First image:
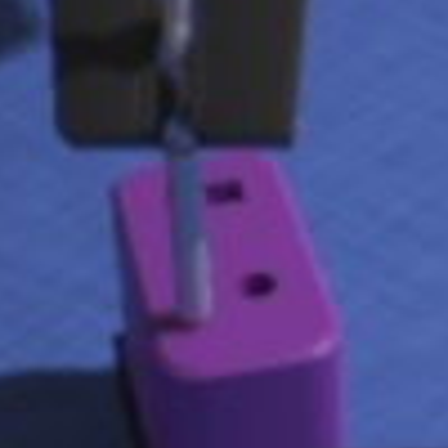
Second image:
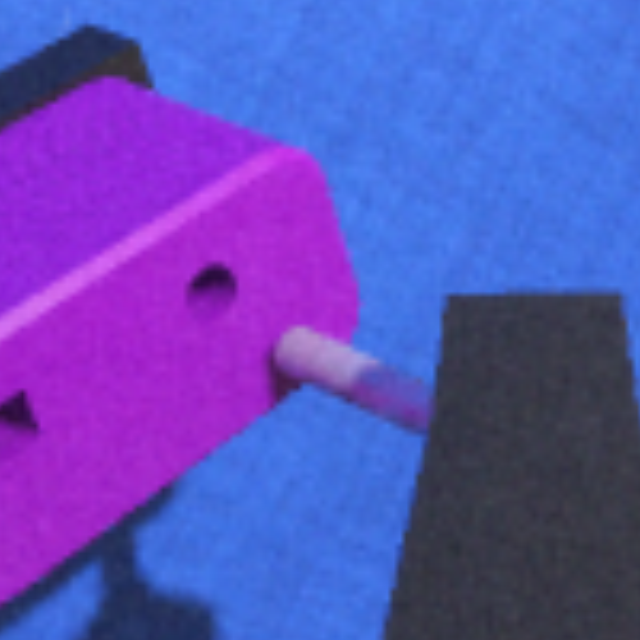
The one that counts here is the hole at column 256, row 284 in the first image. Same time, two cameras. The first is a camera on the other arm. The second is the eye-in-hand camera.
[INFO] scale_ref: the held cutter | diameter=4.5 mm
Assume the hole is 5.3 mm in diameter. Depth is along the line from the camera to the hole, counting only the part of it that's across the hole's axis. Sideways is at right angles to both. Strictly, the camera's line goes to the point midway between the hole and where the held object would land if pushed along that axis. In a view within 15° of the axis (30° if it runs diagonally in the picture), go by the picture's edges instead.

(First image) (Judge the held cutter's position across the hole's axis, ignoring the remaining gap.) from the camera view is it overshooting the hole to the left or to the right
to the left
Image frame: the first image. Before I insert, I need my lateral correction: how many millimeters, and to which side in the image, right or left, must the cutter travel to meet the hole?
8.2 mm, right
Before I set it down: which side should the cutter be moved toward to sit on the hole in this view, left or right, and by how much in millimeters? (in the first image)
Right, 8.2 millimeters
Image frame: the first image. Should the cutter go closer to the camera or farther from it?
Farther
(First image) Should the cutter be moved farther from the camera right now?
Yes
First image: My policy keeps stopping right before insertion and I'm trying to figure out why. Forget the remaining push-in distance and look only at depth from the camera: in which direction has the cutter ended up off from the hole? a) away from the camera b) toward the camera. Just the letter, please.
b
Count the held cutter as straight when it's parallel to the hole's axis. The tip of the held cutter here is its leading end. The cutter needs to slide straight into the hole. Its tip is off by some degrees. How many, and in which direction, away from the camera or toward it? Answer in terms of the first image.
2 degrees, away from the camera.
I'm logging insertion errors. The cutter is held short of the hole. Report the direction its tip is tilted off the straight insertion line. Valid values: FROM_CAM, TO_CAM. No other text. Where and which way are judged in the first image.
FROM_CAM
